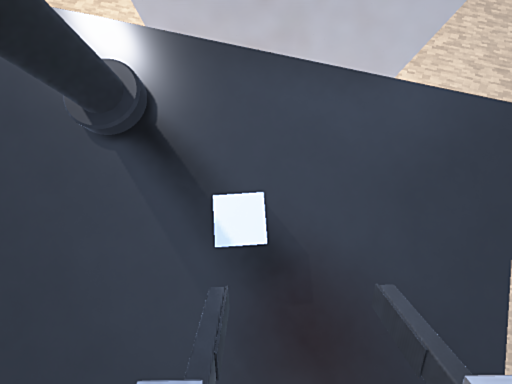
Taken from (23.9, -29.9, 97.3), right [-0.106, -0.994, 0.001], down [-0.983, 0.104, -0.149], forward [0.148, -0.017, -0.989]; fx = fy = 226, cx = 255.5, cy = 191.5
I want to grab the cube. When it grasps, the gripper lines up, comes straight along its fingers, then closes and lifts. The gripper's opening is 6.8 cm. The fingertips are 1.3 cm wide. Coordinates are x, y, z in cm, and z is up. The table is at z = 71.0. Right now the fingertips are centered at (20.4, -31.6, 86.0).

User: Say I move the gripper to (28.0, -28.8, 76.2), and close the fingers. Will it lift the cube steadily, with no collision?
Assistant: No

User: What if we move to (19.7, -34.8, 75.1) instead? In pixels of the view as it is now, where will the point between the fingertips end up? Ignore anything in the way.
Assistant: (312, 265)

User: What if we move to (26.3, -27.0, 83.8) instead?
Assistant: (204, 191)

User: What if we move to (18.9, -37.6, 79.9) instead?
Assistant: (367, 284)

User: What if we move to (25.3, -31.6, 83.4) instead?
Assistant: (281, 200)
